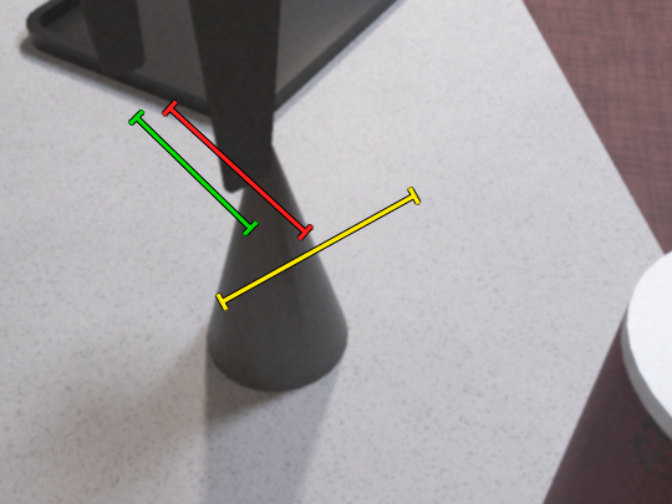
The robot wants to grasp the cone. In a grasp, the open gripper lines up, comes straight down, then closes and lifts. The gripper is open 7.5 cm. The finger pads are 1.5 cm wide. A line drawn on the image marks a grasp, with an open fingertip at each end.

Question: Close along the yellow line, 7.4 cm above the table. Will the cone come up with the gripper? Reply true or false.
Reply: false
